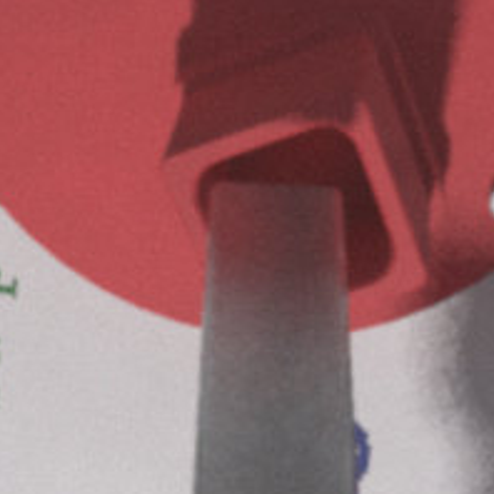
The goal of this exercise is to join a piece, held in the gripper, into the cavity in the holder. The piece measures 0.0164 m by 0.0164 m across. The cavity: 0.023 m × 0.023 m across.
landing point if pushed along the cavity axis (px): [284, 188]
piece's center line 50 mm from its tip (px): [272, 469]
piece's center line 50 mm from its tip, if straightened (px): [234, 434]
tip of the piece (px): [273, 244]

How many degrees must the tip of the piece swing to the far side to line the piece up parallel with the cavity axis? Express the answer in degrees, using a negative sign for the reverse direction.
4

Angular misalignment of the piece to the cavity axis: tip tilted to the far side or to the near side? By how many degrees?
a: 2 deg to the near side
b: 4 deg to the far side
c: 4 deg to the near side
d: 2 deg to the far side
c
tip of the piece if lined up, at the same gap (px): [284, 280]
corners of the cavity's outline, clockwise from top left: [185, 173], [345, 116], [402, 271], [248, 321]
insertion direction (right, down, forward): [0.09, -0.57, 0.82]

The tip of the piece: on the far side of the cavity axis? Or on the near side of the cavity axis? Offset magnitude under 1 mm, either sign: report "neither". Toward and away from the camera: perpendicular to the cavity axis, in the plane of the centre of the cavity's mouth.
near side
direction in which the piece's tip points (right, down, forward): [0.01, -0.64, 0.77]

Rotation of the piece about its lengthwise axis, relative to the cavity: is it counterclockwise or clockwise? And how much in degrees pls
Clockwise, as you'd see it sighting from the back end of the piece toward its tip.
clockwise, 24 deg

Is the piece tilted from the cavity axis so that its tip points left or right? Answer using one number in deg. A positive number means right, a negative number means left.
-5

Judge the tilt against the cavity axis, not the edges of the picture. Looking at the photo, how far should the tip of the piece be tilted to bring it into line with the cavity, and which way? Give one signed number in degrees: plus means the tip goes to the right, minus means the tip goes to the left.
5°
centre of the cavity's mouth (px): [295, 223]
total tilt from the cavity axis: 7 deg
